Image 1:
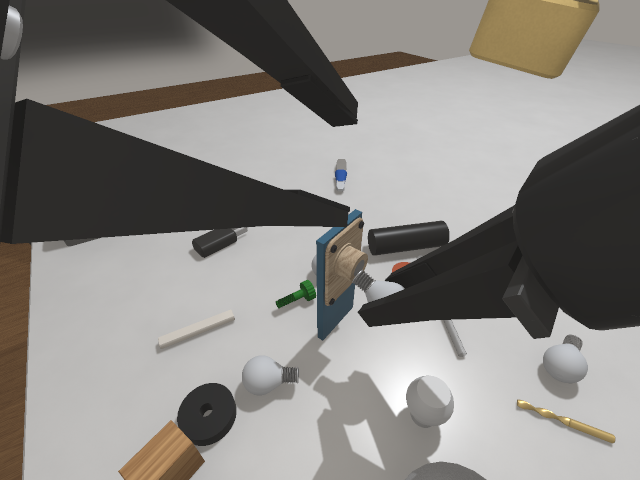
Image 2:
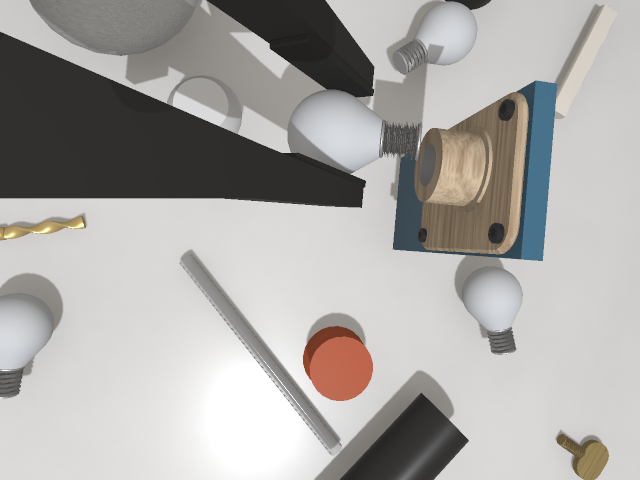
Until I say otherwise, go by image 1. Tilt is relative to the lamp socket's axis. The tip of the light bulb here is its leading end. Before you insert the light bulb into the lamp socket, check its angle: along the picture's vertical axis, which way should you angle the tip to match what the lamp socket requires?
Down
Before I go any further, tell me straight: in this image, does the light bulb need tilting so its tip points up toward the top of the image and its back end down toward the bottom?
No
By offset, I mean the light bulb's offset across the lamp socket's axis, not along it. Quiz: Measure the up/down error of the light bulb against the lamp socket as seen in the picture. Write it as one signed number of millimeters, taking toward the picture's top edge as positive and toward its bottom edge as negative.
-5.4 mm
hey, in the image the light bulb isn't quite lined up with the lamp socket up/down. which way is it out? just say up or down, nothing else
down
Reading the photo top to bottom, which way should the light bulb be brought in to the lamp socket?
Toward the top
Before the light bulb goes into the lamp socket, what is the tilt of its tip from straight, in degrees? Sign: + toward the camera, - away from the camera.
+12°
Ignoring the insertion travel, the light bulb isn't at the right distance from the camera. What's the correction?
Move it farther from the camera.
